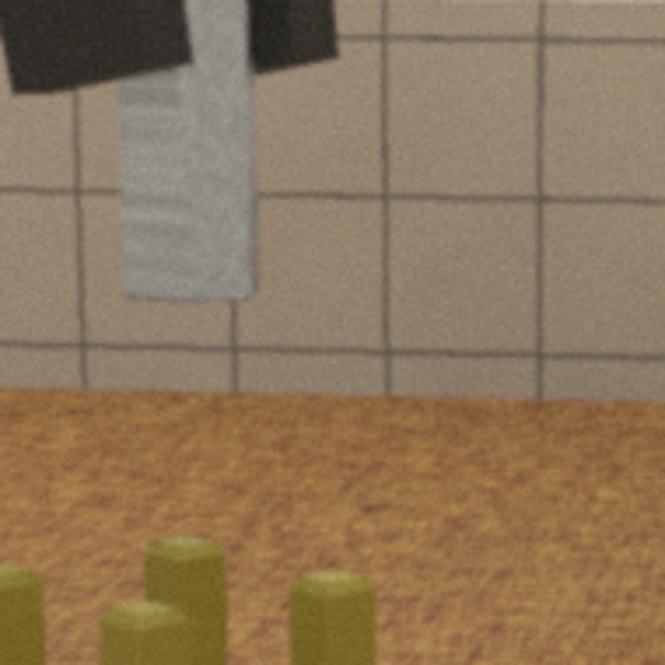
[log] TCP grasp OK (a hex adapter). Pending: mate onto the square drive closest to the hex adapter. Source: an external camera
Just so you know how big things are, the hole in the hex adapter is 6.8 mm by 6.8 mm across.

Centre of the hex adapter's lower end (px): [192, 294]
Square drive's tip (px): [184, 541]
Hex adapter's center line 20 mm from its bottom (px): [187, 93]
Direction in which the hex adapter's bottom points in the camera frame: [-0.01, 0.97, 0.23]
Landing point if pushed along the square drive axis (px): [198, 544]

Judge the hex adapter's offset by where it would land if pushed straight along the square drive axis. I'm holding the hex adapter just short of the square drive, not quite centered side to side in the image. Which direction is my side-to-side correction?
Leftward.

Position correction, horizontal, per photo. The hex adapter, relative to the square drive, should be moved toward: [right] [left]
Left

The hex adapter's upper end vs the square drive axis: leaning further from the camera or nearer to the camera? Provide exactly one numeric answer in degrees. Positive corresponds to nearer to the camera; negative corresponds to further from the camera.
0

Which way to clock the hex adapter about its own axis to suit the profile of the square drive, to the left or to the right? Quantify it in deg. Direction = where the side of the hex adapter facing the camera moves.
Left, 16 degrees
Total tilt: 0 degrees
